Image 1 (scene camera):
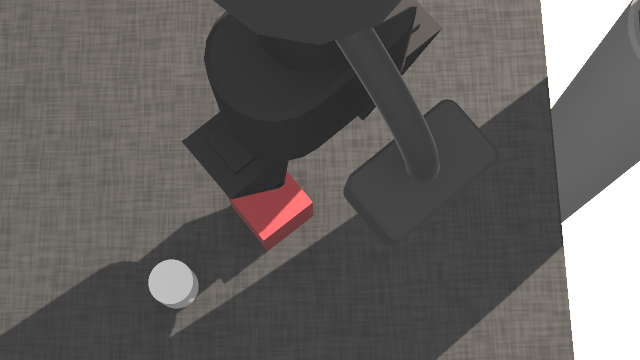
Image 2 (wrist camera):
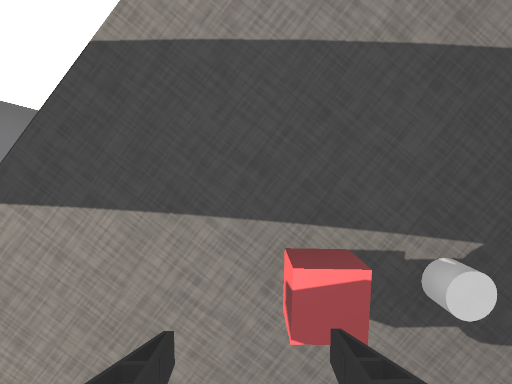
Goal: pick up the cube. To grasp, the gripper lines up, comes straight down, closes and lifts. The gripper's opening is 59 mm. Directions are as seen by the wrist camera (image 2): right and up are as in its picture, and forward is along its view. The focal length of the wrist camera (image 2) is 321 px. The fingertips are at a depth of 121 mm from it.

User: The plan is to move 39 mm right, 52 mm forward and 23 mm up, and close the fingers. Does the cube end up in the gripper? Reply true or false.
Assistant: true
